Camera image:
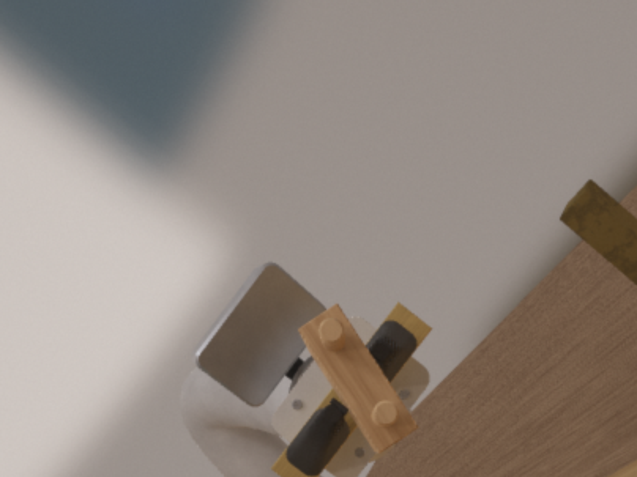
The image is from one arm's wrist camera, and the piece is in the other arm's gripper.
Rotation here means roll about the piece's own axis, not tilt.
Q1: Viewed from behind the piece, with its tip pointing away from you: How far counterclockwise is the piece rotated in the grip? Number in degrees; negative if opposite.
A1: 19
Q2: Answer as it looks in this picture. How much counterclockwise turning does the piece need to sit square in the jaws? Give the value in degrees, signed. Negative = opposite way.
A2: 19
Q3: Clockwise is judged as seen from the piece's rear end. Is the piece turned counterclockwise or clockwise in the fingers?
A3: Counterclockwise
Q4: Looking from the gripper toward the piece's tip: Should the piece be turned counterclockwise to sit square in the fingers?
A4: No
